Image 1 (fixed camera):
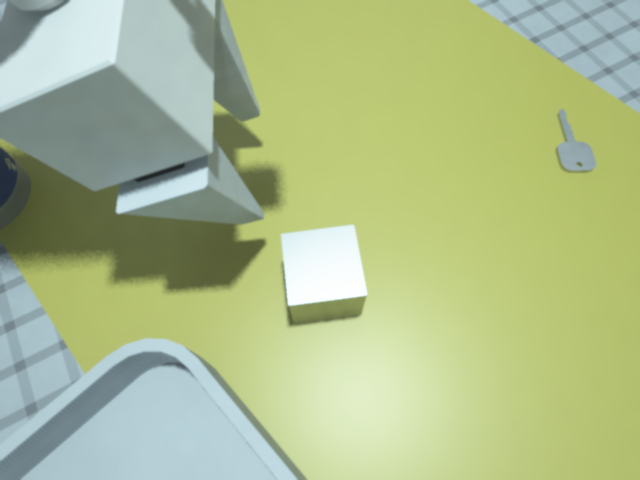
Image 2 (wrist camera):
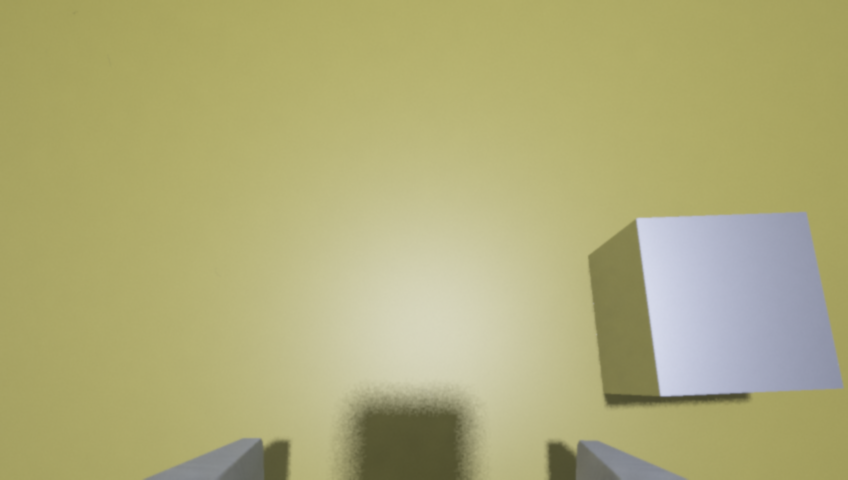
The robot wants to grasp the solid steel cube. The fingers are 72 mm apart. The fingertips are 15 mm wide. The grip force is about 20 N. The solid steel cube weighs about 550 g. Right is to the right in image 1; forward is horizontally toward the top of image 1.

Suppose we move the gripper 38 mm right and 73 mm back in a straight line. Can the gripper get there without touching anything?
No.
